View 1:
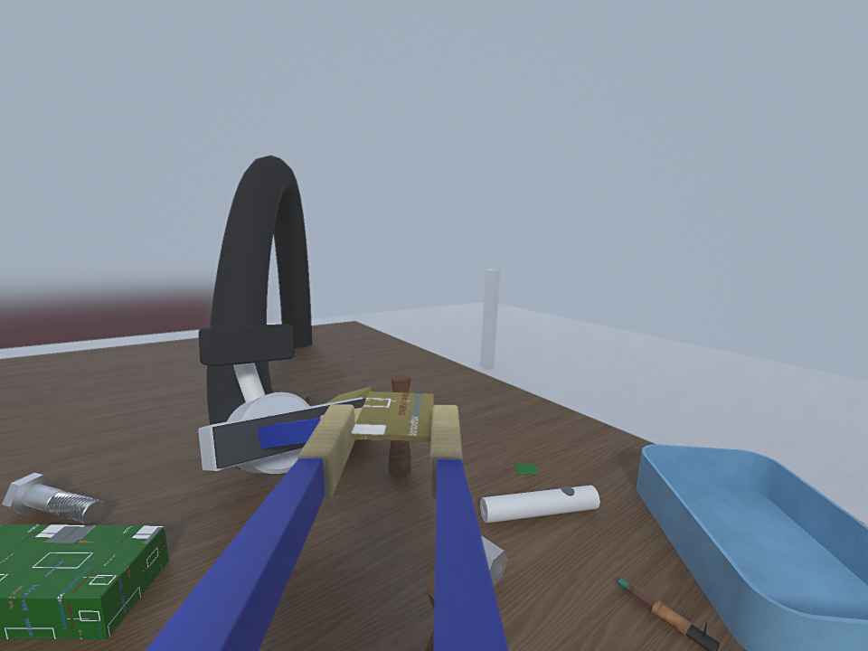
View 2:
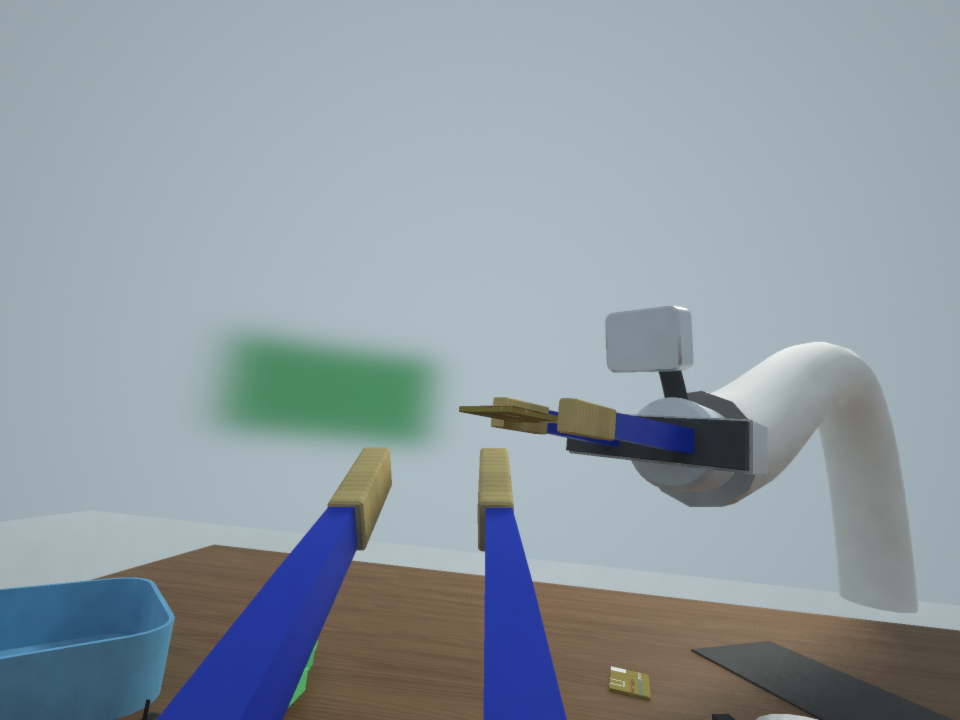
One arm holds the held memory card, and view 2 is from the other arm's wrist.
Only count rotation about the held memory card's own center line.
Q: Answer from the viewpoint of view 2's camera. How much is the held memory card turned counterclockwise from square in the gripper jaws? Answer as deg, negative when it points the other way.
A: +2

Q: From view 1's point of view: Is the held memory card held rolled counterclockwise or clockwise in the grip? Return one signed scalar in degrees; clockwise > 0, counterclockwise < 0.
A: +2

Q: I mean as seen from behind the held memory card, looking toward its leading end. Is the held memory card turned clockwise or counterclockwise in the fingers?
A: clockwise

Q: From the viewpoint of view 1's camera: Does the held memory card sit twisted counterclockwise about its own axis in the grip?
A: no

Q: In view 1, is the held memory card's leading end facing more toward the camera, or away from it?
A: away
